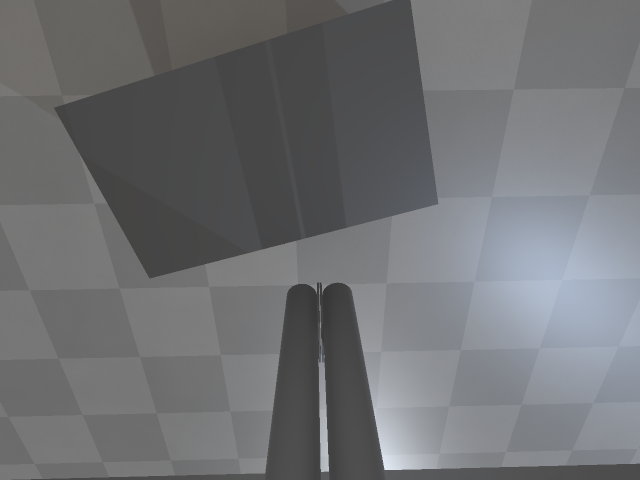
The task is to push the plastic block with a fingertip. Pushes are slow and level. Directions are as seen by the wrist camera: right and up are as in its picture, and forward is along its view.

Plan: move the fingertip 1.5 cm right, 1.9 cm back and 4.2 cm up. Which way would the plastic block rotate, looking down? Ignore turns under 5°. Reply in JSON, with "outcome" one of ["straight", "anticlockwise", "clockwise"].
{"outcome": "anticlockwise"}

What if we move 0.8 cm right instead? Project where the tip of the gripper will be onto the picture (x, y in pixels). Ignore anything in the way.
[345, 300]

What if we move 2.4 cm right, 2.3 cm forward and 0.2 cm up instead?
[384, 284]

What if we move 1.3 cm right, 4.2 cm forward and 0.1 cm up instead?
[350, 281]

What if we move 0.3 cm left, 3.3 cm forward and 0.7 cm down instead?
[310, 302]

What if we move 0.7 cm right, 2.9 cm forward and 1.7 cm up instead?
[338, 243]
